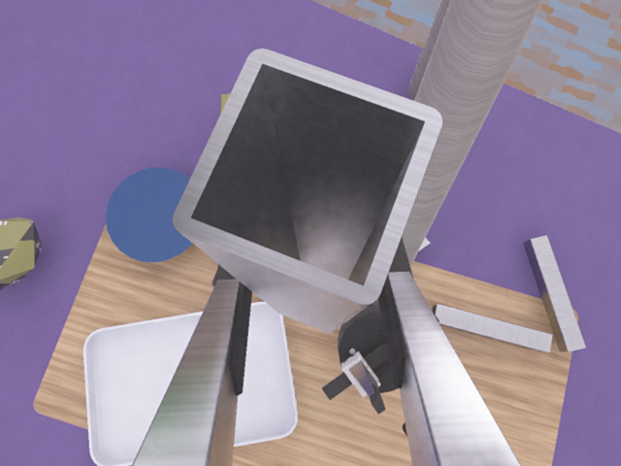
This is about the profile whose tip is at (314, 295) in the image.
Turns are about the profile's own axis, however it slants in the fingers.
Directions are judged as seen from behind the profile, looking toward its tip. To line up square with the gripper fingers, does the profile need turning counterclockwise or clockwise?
Counterclockwise

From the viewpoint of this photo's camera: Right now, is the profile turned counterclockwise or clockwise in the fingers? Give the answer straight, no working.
Clockwise

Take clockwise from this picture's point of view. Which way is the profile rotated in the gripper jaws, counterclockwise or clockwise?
Clockwise

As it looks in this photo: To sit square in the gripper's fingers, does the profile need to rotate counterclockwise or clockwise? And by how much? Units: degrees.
Counterclockwise, 24 deg
